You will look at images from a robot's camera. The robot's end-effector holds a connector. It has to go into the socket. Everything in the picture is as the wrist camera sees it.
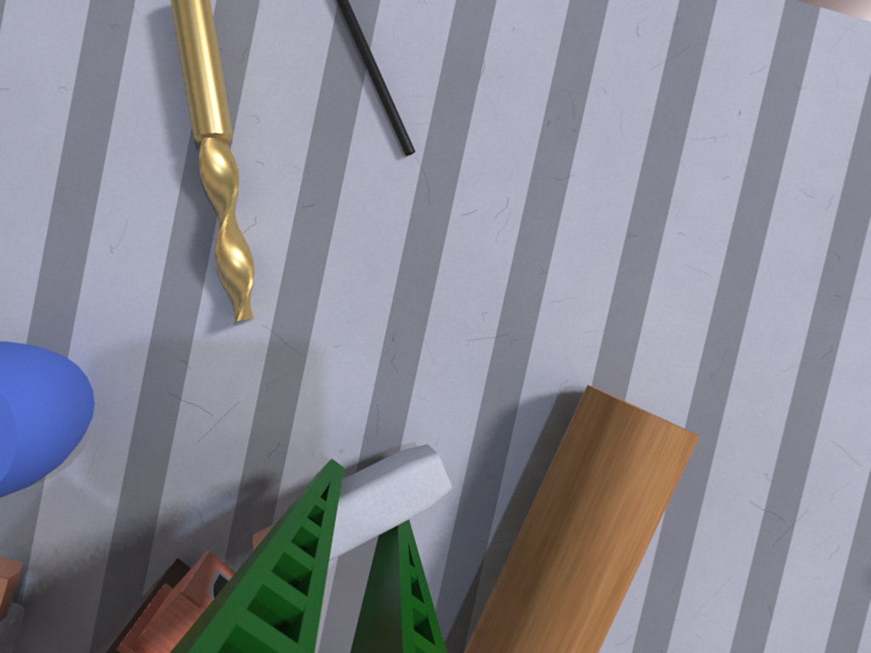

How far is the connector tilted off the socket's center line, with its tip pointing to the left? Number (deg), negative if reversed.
+23

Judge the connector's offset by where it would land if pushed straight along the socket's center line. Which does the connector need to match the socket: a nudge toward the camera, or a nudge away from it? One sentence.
It needs a nudge toward the camera.

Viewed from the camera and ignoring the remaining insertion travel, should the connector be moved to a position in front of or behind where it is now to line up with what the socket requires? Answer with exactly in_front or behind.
in_front

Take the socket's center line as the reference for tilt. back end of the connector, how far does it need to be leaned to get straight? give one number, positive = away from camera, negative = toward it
-16°

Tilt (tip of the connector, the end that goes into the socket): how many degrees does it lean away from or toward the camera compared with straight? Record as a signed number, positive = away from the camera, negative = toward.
-16°

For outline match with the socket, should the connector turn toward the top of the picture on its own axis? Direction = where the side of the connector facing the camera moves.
yes

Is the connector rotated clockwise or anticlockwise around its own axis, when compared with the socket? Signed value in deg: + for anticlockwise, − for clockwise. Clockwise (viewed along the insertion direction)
+5

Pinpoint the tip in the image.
[259, 558]

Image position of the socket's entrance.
[230, 595]

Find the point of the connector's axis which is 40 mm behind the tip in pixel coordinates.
[426, 472]

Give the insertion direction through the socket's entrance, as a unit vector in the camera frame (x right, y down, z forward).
[-0.67, 0.75, -0.01]

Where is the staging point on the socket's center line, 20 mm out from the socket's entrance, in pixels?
[294, 524]

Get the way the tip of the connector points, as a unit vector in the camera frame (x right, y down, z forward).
[-0.89, 0.39, -0.24]

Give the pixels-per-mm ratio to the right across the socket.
4.8

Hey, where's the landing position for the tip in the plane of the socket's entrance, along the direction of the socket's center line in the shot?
[231, 589]

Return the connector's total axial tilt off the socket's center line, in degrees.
28 deg

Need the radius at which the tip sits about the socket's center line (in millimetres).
2.1 mm
